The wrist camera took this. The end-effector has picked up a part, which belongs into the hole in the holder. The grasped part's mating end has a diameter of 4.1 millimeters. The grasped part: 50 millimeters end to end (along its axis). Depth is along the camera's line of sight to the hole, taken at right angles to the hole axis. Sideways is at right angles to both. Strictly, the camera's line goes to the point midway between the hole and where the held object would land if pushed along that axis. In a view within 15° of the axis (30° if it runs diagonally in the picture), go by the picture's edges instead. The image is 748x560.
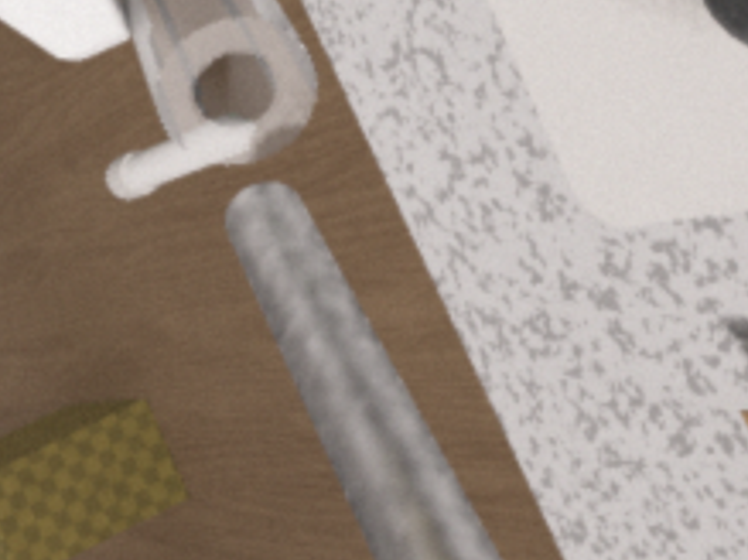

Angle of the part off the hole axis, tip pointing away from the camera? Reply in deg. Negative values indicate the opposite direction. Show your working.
Tip at [264, 217]
20 mm back along its center line: [389, 466]
If it were straight, that would be at [366, 454]
The difference has a component of 20.6 px away from the camera
At about 20.94 px/mm, that's 20.6 / 20.94 = 1.0 mm
Its back end leans asin(1.0 / 20) = 3° that way, so its tip points toward the camera
=> -3

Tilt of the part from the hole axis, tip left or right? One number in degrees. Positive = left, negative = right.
2

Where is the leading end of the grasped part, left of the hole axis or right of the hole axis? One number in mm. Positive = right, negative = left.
-1.3

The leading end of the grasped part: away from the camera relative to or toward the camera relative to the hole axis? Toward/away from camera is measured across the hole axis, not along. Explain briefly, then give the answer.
Tip at [264, 217], hole at [236, 92]
Gap along the axis ≈ 7.8 mm
Pushed straight in, it lands at [236, 152]
Its miss has a component of 54.9 px away from the camera
Scale that way ≈ 16.31 px/mm
Offset = 54.9 / 16.31 = 3.4 mm
=> away
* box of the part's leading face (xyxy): [225, 182, 304, 252]
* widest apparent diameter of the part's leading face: 81 px
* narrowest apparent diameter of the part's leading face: 68 px
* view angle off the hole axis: 25 degrees
